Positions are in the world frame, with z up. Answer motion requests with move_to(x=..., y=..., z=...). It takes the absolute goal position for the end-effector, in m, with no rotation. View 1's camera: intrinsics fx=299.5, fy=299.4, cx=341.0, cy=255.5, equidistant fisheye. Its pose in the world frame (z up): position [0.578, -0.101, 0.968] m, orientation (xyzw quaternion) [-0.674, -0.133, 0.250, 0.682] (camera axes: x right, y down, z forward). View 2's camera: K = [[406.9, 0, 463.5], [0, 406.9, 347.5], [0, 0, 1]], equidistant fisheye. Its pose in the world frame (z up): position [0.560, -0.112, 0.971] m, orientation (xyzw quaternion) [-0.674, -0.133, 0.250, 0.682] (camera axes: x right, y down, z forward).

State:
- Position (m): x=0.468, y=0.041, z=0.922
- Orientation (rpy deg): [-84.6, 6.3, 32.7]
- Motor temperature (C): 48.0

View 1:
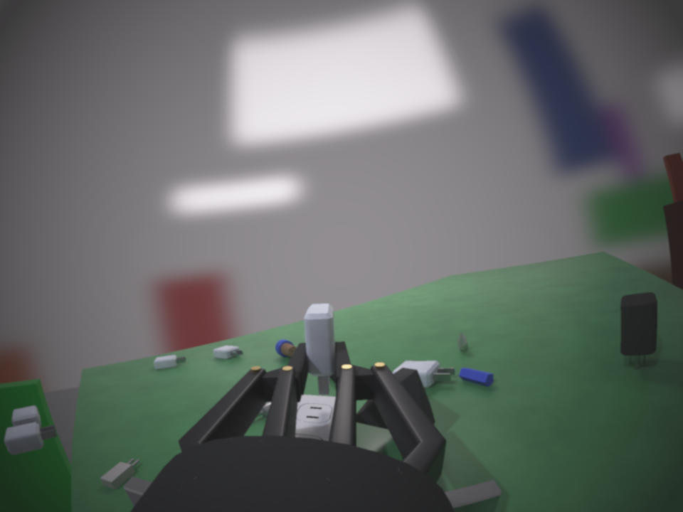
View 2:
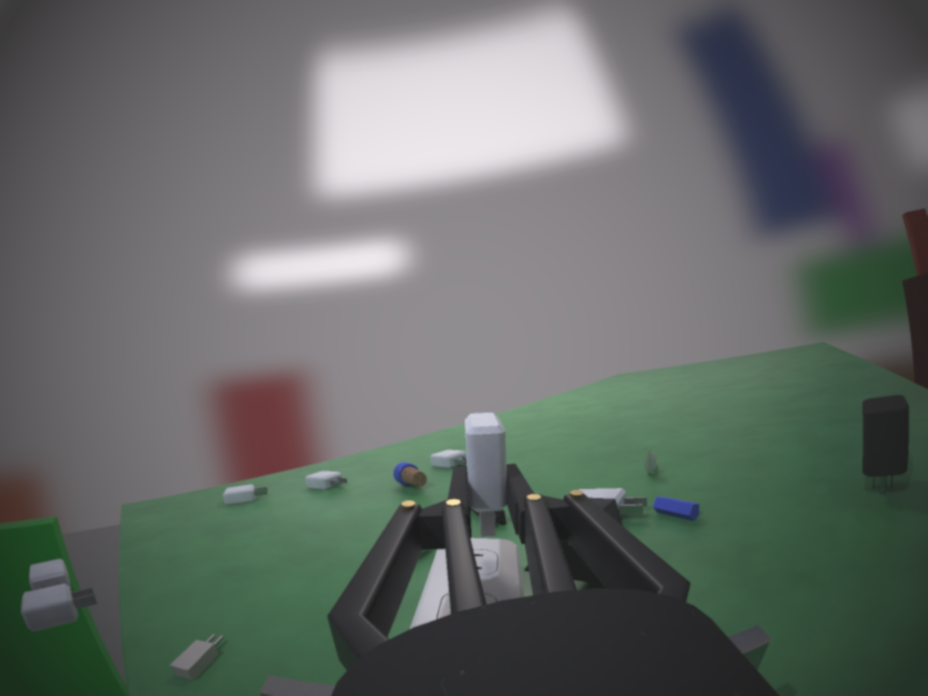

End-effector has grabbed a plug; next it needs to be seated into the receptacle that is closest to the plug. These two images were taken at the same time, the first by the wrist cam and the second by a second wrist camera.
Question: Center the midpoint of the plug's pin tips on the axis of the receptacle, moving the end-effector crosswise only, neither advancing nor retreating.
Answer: move_to(x=0.468, y=0.031, z=0.923)

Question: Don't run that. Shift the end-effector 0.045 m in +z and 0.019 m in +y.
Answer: move_to(x=0.468, y=0.060, z=0.967)
